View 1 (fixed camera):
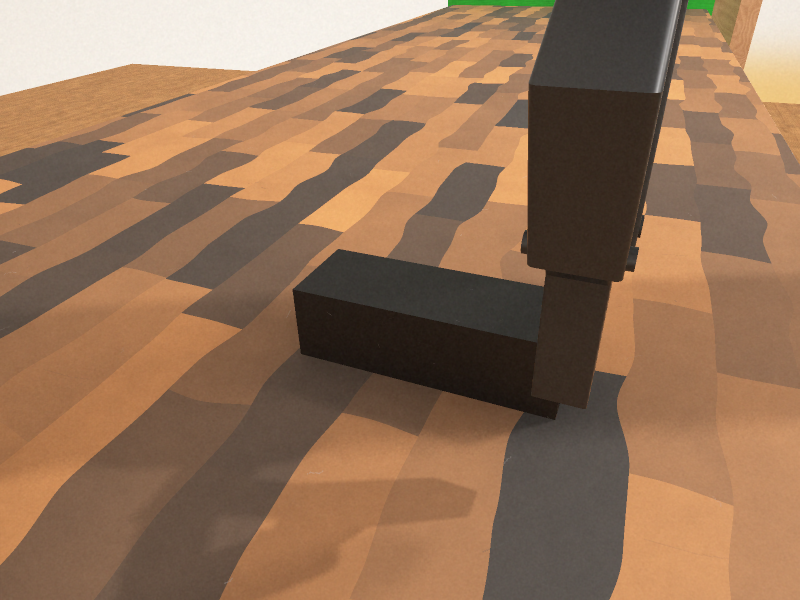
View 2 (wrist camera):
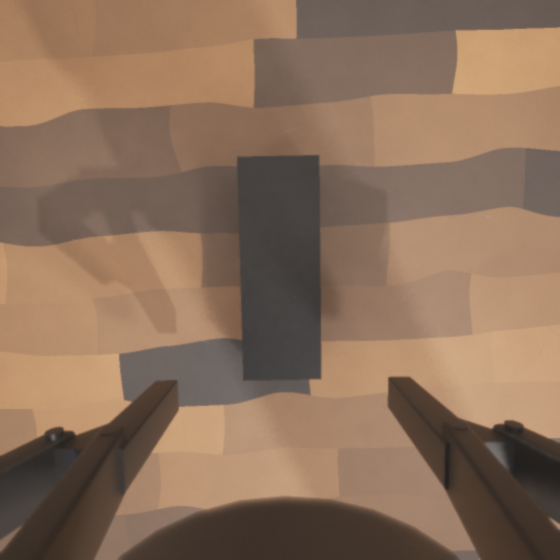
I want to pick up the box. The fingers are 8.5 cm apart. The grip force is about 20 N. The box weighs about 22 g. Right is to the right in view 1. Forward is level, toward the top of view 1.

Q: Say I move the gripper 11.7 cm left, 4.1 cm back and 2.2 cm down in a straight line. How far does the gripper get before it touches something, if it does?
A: About 4.9 cm
